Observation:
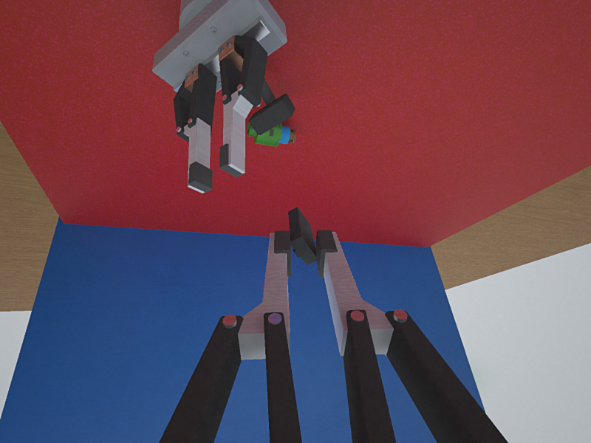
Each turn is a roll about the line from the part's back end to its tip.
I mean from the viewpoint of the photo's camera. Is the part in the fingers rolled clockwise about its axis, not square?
No
